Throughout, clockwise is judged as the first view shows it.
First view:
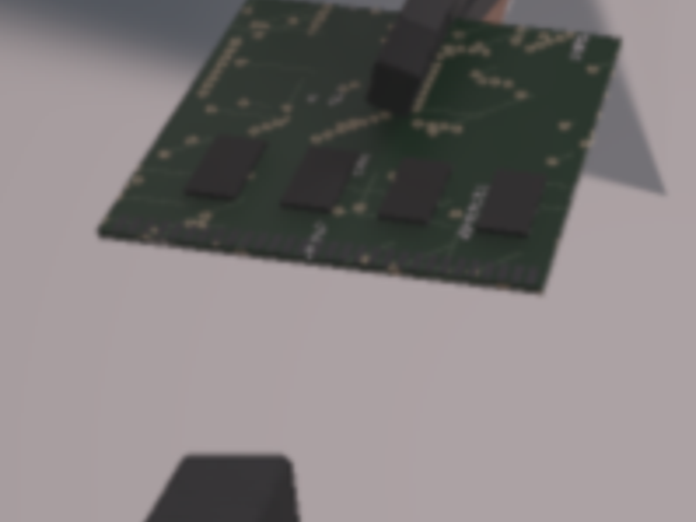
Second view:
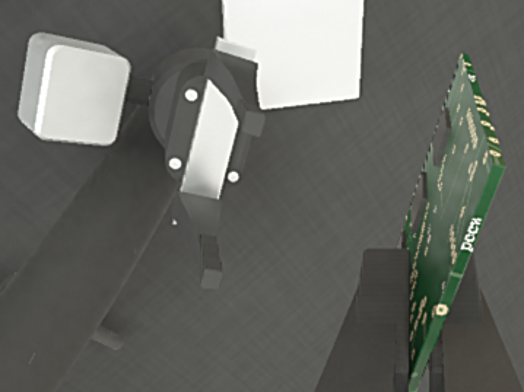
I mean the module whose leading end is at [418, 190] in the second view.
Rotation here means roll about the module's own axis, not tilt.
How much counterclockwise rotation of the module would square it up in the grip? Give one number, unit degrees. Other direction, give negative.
-17.4
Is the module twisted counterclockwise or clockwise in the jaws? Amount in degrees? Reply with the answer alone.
17.4° counterclockwise
